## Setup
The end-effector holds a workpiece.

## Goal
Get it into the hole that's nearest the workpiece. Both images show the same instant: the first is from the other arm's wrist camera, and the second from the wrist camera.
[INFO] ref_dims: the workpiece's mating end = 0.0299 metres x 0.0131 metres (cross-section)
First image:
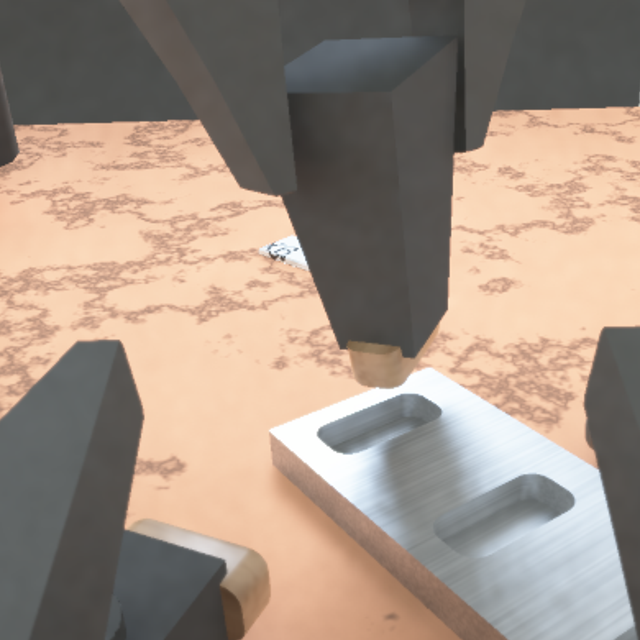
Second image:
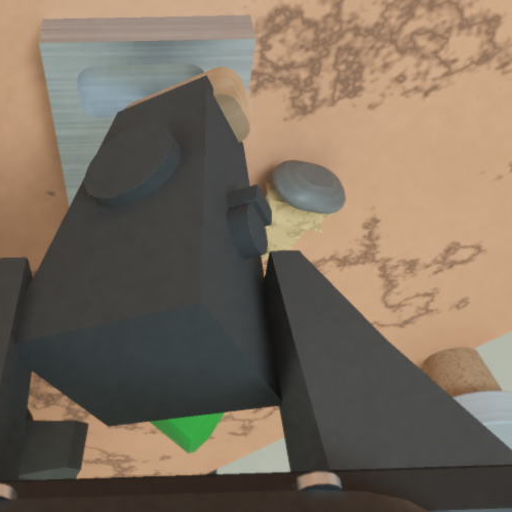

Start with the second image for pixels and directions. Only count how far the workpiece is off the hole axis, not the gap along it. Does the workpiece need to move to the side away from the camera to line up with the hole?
Yes

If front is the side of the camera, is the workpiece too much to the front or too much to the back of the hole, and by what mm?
Too much to the front, 5 mm.

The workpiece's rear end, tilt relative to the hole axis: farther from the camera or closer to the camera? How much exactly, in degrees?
1° closer

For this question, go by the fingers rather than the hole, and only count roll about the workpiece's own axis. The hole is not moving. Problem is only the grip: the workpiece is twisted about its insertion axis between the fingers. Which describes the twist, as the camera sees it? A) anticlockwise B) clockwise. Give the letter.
A

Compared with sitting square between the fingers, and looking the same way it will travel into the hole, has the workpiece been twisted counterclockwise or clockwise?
counterclockwise

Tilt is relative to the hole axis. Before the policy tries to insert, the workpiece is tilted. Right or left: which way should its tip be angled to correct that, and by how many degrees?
Left, 8 degrees

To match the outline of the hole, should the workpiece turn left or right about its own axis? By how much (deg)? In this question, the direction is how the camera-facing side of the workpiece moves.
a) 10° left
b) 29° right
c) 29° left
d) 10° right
b

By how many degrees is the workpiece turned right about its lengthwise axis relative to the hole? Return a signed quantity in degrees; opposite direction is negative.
-29
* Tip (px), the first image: [398, 354]
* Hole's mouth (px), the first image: [380, 421]
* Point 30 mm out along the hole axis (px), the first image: [377, 309]
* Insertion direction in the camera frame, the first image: [0.02, 0.86, 0.52]
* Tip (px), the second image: [184, 107]
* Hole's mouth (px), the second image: [142, 91]
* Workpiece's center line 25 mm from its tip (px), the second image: [173, 184]
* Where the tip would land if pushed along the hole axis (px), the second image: [181, 73]
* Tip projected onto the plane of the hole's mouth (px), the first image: [399, 400]
